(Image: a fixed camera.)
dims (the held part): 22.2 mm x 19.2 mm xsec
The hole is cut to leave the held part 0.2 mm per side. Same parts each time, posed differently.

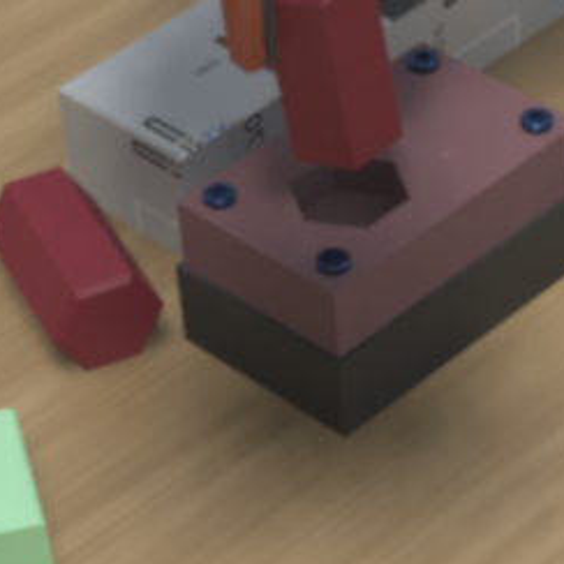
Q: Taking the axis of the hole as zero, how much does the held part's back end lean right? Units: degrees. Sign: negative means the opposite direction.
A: -6
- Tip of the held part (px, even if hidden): (345, 133)
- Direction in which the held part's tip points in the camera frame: [0.12, 0.61, 0.78]

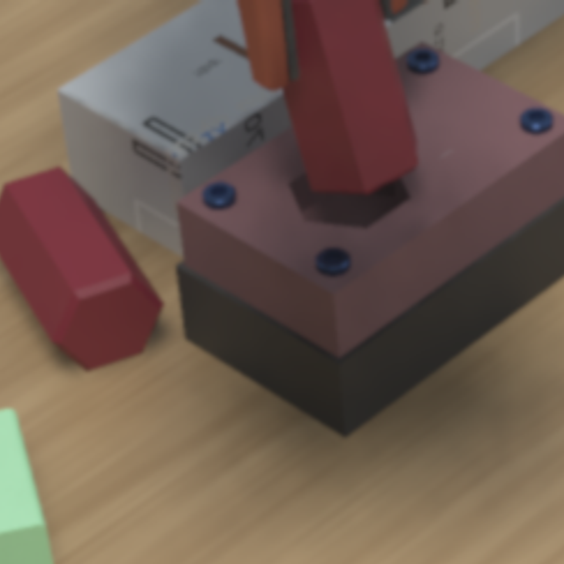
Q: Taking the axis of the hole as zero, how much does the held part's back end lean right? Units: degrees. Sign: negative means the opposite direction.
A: -11
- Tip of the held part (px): (366, 169)
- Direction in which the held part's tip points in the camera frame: [0.24, 0.79, 0.56]

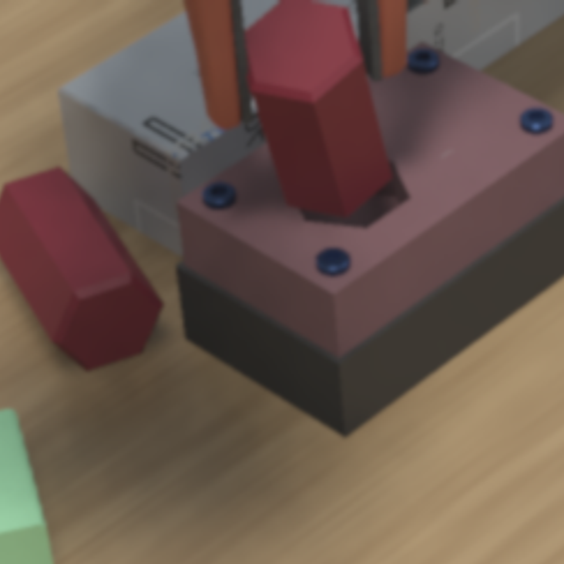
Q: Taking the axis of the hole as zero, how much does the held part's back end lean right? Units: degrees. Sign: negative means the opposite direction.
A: -6
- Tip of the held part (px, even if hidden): (334, 169)
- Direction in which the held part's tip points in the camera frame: [0.11, 0.39, 0.91]

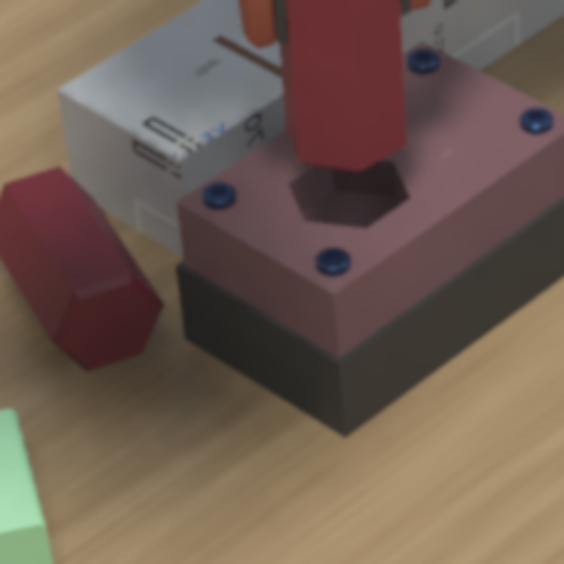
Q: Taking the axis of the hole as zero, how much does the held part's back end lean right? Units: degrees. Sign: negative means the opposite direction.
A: +1
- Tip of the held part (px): (346, 142)
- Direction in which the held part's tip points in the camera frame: [0.02, 0.74, 0.67]

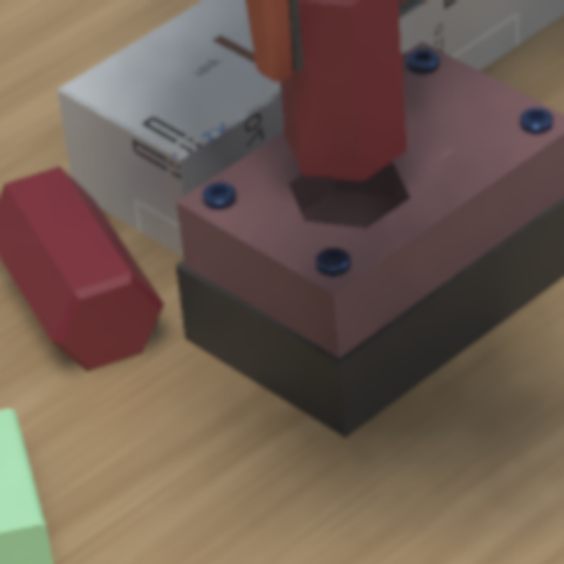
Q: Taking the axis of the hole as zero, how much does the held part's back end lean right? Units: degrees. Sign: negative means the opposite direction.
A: 0
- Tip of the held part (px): (346, 149)
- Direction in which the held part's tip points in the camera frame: [0.03, 0.69, 0.73]

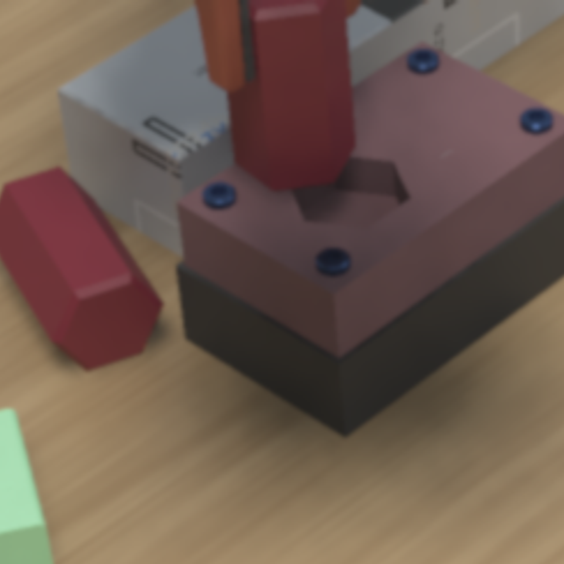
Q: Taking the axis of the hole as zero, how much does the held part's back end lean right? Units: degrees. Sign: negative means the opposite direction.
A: 0
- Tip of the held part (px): (295, 159)
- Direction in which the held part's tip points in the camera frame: [0.03, 0.69, 0.73]

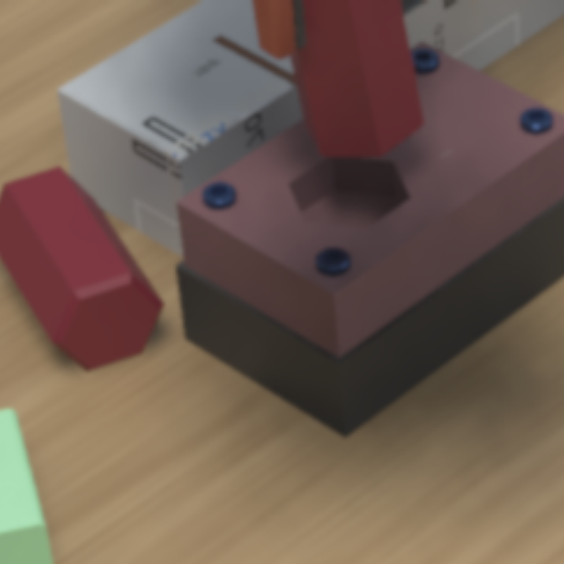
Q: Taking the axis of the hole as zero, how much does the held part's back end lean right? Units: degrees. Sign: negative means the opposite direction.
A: -7
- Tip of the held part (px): (365, 130)
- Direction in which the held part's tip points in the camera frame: [0.15, 0.72, 0.68]

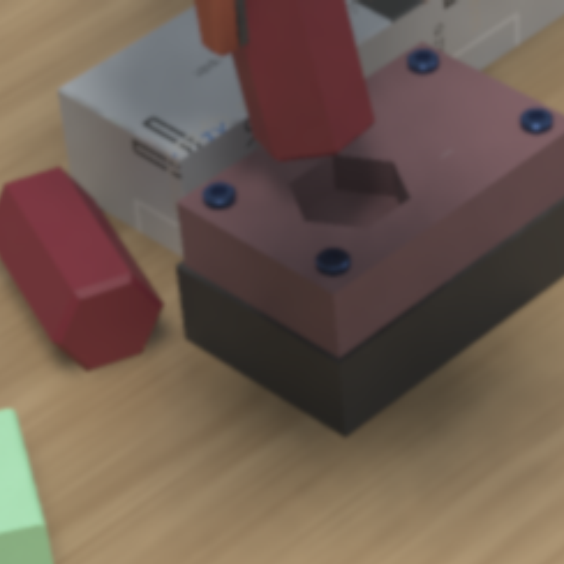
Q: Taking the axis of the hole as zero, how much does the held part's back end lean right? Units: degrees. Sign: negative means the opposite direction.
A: -9
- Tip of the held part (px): (316, 135)
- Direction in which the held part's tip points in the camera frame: [0.20, 0.79, 0.58]
